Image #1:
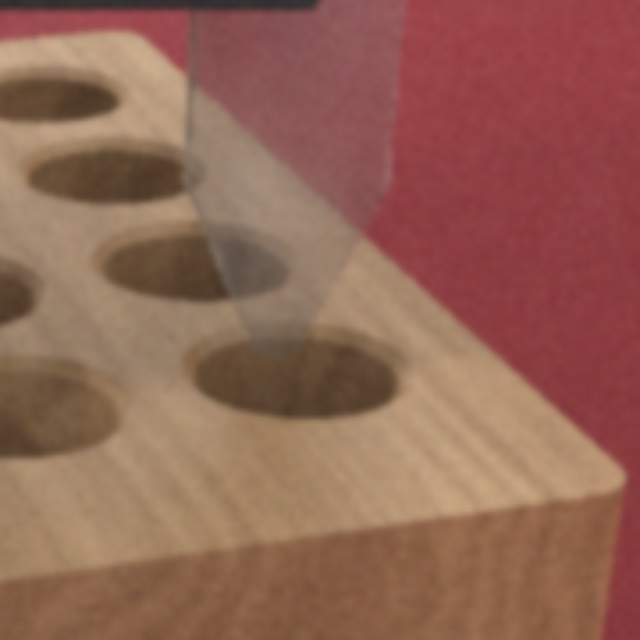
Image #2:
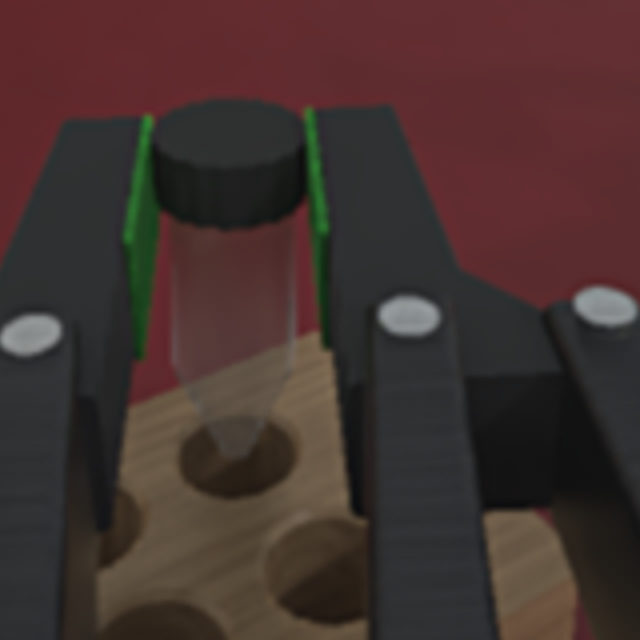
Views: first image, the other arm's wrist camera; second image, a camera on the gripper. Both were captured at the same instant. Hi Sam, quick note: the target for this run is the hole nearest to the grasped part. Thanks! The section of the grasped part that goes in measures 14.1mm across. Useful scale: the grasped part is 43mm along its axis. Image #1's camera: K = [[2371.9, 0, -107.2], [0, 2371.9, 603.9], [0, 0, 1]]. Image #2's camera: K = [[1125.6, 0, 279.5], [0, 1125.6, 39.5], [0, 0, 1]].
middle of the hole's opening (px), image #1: (296, 368)
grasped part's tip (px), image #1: (275, 344)
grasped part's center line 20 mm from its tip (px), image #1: (291, 79)
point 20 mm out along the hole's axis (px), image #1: (315, 102)
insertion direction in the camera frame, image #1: [0.02, 0.86, 0.51]
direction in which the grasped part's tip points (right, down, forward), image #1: [0.03, 0.84, 0.54]
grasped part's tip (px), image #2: (235, 447)
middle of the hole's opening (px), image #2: (236, 449)
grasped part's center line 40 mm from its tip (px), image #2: (230, 158)
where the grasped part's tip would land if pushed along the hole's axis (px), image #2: (236, 459)
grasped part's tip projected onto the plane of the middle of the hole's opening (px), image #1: (274, 366)
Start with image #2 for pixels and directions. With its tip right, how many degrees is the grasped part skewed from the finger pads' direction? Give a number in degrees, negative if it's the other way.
-2
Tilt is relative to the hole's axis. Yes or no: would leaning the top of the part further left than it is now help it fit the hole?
yes
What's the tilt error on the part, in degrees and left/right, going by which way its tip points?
2° left
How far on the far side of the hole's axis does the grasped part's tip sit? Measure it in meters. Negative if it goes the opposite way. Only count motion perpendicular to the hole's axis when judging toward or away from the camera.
-0.0016
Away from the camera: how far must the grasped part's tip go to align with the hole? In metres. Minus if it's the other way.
0.0016
